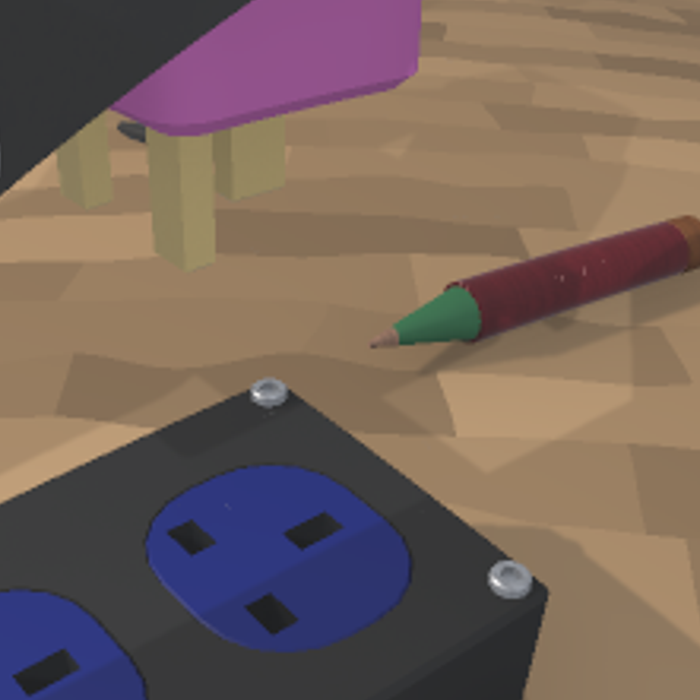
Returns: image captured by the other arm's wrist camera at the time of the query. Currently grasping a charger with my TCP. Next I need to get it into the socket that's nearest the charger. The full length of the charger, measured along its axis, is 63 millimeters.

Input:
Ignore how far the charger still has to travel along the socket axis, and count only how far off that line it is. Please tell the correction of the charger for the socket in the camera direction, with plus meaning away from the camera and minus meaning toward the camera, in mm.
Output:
+6.6 mm
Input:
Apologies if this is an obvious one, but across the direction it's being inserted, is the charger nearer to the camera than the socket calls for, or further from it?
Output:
nearer
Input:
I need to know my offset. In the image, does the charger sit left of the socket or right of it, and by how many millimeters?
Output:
Left of it, 9.0 mm
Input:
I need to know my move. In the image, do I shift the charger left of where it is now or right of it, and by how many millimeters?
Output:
Right of it, 9.0 mm
